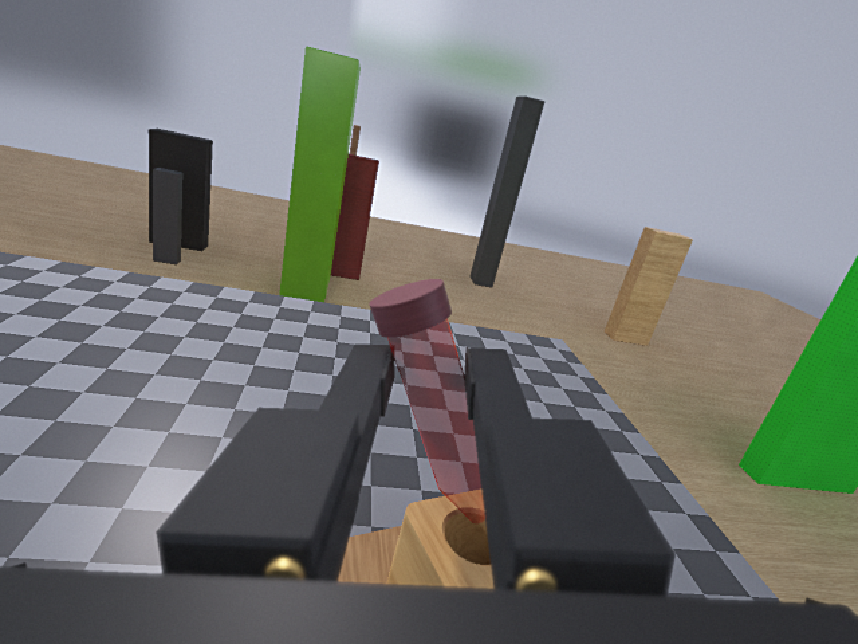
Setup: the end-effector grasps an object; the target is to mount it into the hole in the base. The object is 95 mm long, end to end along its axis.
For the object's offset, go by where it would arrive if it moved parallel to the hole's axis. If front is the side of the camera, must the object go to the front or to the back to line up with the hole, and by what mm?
To the front, 6.5 mm.
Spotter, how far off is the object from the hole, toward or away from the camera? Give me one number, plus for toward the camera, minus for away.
-6.5 mm
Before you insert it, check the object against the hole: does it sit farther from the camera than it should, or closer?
Farther
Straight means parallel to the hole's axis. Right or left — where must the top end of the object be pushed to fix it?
It must be pushed to the right.
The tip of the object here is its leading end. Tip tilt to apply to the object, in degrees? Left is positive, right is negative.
+29°
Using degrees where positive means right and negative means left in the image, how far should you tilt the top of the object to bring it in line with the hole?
29°
